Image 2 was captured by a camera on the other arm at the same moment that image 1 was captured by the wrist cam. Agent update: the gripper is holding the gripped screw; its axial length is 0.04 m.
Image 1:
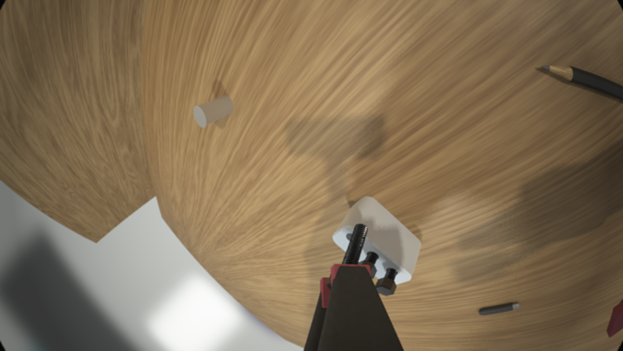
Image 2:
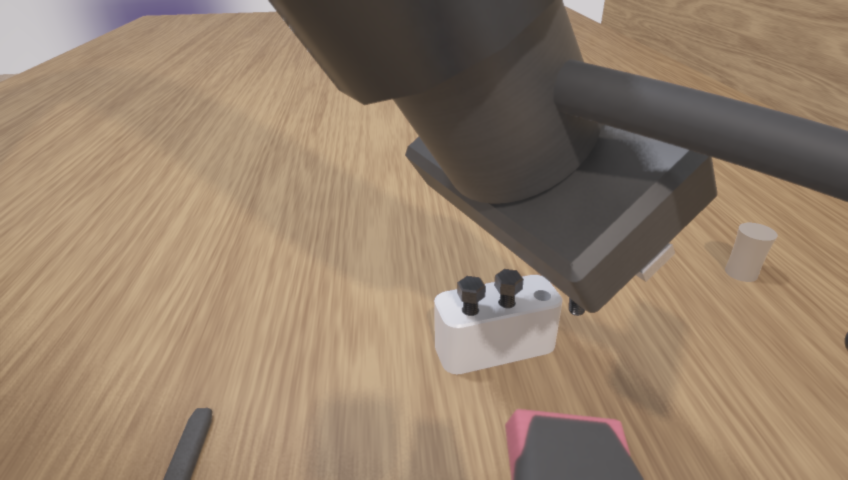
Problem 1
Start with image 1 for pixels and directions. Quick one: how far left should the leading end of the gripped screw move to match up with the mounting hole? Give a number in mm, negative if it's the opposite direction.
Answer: 1.9

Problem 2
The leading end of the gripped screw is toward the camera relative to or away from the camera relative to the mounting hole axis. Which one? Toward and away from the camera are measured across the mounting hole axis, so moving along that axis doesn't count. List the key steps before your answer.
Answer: Image 1: tip at [361, 227], mounting hole at [351, 238]
Image 2: tip at [576, 310], mounting hole at [542, 295]
Let g be the gap along the axis, d the offset away from image 1's camera, and s the offset to the right in image 1
s ≈ 1.9 mm
In image 1 it looks -7.7 mm out along the axis: 0.81 g + 0.59 d = -7.7
In image 2 it looks 16.9 mm across the axis (right is positive): -0.76 d - 0.65 s = 16.9
Solving: g = 7.9 mm, d = -23.9 mm
Final answer: toward

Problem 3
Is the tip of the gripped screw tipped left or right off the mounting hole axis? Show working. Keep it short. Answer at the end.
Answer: Tip at [361, 227]
20 mm back along its center line: [352, 256]
If it were straight, that would be at [346, 253]
The difference has a component of 6.5 px right
At about 1.93 px/mm, that's 6.5 / 1.93 = 3.4 mm
Its rear end leans asin(3.4 / 20) = 10° that way, so its tip points left
Final answer: left
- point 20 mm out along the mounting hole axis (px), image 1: [338, 260]
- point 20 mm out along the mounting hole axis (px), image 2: [546, 264]
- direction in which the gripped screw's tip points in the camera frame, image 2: [0.14, 0.76, 0.63]
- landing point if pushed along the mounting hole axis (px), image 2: [574, 322]
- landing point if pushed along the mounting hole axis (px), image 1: [366, 218]

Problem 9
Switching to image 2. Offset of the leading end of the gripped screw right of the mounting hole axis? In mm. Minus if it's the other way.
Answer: 17.6

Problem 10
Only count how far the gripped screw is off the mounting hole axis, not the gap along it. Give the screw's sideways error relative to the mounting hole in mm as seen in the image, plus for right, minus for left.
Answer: +17.6 mm

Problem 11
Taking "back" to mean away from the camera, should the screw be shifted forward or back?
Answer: back

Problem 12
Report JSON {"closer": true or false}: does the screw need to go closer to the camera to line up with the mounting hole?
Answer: {"closer": false}
